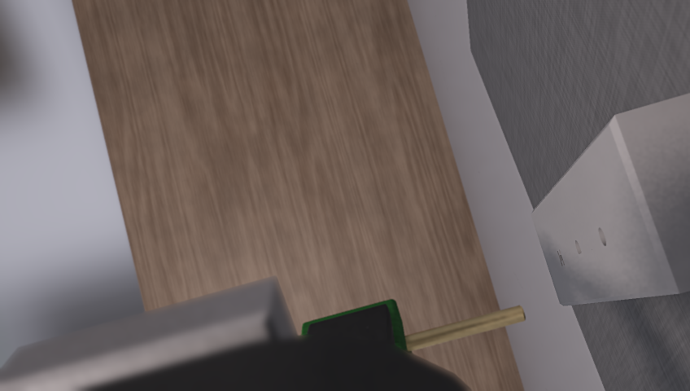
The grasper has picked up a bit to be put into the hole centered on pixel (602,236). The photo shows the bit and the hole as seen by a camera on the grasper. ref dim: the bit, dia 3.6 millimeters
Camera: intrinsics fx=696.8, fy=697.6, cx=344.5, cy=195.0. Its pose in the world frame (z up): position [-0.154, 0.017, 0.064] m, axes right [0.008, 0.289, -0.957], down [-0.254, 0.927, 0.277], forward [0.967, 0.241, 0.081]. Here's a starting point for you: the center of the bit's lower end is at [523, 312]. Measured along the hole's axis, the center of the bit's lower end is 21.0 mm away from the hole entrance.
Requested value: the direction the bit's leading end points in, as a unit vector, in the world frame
[-0.01, 0.00, -1.00]
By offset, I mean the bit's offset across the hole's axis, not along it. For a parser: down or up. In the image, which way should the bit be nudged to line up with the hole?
up
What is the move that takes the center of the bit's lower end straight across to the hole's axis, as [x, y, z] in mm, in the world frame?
[4.2, -10.4, 0.0]
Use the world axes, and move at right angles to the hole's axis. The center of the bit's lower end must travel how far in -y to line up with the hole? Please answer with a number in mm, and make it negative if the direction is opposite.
10.4
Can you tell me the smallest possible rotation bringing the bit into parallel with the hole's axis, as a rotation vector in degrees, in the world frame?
[0, 0, 0]
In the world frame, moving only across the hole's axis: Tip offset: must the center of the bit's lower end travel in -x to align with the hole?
No
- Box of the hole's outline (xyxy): [598, 227, 606, 246]
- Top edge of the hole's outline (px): [599, 227]
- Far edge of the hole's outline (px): [600, 237]
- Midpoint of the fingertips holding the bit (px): [358, 343]
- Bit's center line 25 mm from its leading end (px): [413, 342]
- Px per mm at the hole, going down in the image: 4.6
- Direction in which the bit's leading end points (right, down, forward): [0.96, -0.27, -0.09]
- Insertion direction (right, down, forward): [0.96, -0.28, -0.08]
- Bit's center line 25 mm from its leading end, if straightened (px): [413, 342]
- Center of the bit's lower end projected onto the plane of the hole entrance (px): [618, 287]
